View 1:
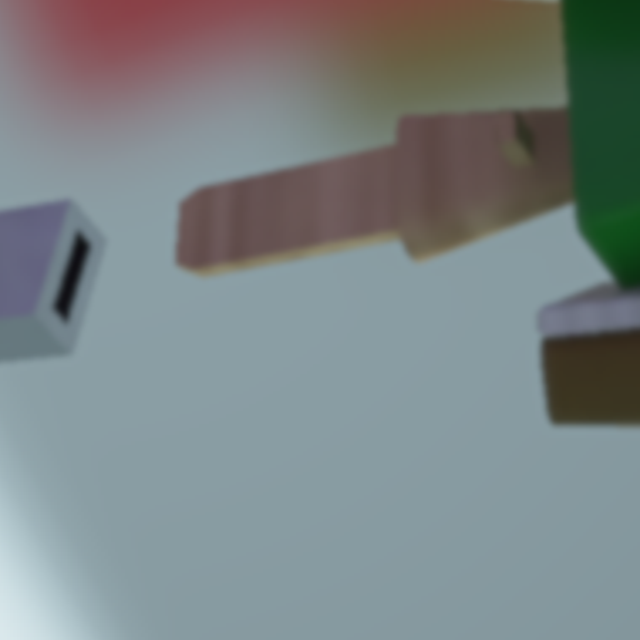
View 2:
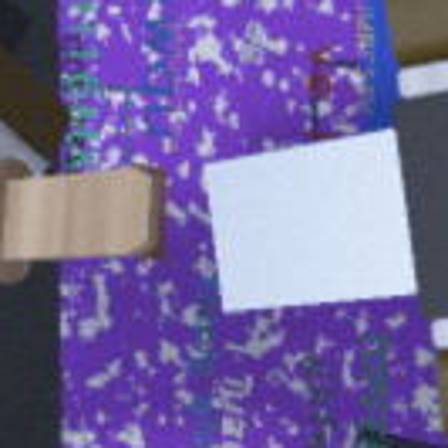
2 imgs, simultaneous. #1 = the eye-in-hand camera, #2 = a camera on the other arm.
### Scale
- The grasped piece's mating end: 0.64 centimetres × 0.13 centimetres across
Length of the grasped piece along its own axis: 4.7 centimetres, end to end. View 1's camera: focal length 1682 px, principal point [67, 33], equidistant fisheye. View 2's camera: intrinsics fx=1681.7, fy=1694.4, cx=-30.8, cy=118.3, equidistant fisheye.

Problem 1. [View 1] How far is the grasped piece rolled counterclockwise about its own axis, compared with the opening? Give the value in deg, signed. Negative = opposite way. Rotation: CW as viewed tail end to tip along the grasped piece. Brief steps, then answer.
Across its tip, its midline runs from [178, 267] to [182, 205]
Matched to the opening, that would run from [174, 263] to [185, 209]
So it's rolled about 12° counterclockwise
Final answer: 12
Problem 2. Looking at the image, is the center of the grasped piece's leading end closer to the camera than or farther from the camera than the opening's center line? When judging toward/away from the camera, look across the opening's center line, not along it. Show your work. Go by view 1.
View 1: tip at [180, 236], opening at [72, 276]
View 2: tip at [154, 210], opening at [240, 234]
Let g be the gap along the axis, d the offset away from view 1's camera, and s the offset downward in view 1
s ≈ -1.7 mm
In view 1 it looks 7.8 mm out along the axis: 0.83 g + 0.56 d = 7.8
In view 2 it looks -2.6 mm across the axis (down is positive): -0.65 d + 0.76 s = -2.6
Solving: g = 8.0 mm, d = 2.0 mm
Final answer: farther
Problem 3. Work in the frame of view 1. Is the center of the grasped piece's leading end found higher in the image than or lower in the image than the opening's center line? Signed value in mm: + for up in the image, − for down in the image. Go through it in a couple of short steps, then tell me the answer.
Tip at [180, 236], opening at [72, 276]
Gap along the axis ≈ 8.0 mm
Pushed straight in, it lands at [85, 250]
Its miss has a component of 23.3 px up in the image
Scale that way ≈ 13.99 px/mm
Offset = 23.3 / 13.99 = 1.7 mm
Final answer: 1.7
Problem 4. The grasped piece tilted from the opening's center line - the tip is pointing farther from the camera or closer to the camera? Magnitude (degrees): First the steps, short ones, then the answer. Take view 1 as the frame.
Tip at [180, 236]
30 mm back along its center line: [596, 148]
If it were straight, that would be at [594, 167]
The difference has a component of 5.3 px farther from the camera
At about 4.46 px/mm, that's 5.3 / 4.46 = 1.2 mm
Its tail end leans asin(1.2 / 30) = 2° that way, so its tip points closer to the camera
Final answer: 2° closer
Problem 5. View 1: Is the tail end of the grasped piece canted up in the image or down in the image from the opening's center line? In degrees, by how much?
2° up
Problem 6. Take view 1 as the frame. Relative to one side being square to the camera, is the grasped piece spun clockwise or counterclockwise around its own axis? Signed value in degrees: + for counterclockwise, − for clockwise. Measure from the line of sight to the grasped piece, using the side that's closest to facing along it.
-30
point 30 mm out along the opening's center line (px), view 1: [468, 216]
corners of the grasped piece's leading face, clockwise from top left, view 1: [178, 202], [186, 208], [181, 269], [174, 264]
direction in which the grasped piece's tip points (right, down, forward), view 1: [-0.83, 0.23, 0.51]
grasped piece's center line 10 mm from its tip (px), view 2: [67, 216]
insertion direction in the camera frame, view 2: [0.57, -0.15, -0.80]
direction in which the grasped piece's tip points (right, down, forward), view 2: [0.59, -0.09, -0.81]
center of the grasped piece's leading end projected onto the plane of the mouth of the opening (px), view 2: [230, 197]
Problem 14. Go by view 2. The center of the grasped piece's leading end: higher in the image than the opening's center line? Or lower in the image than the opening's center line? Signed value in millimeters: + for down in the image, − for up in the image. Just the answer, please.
-2.6
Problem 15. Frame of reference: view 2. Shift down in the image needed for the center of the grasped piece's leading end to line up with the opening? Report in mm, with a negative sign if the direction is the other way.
2.6
